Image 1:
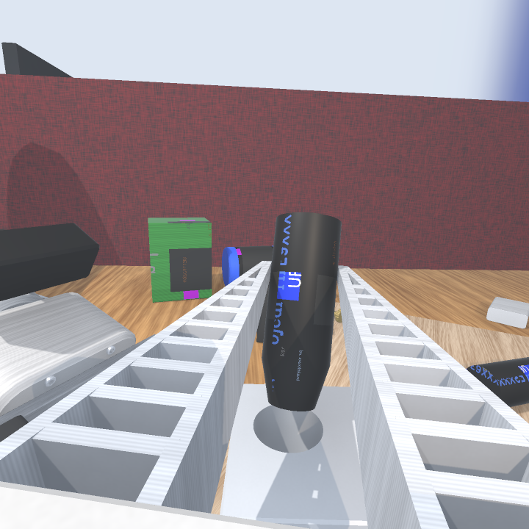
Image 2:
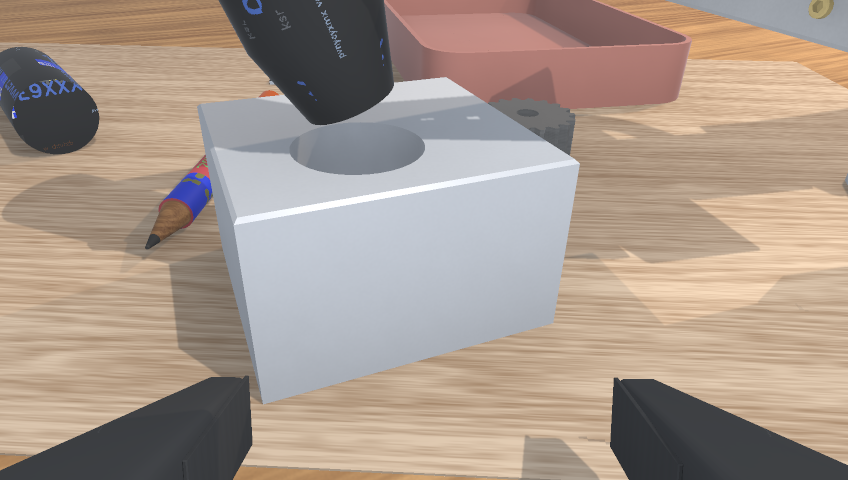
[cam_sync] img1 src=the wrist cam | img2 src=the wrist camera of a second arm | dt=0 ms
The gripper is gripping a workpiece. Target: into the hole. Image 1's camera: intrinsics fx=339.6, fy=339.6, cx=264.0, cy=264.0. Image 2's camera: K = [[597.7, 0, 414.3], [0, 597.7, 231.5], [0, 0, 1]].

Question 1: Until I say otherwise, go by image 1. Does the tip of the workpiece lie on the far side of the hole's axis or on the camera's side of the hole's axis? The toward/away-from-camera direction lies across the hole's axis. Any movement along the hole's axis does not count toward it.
Far side

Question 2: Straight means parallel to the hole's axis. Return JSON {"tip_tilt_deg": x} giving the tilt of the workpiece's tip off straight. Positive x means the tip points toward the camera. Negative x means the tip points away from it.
{"tip_tilt_deg": 21}

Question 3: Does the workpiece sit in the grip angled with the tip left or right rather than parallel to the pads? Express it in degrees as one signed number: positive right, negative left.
-2

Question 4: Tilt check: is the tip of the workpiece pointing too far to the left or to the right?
left
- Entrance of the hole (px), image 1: [288, 425]
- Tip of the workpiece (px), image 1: [291, 403]
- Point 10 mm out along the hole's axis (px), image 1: [289, 405]
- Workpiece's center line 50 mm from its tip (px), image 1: [302, 286]
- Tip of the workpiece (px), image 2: [350, 100]
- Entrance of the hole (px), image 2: [357, 146]
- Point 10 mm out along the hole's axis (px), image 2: [356, 102]
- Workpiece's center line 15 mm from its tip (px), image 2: [320, 33]
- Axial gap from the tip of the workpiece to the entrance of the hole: 10.2 mm
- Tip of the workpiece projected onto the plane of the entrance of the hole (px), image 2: [352, 144]
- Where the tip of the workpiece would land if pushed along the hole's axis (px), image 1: [290, 424]

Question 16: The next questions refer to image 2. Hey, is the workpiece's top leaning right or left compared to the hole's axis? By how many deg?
Left, 22°

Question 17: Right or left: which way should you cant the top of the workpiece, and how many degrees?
Right, 22 degrees
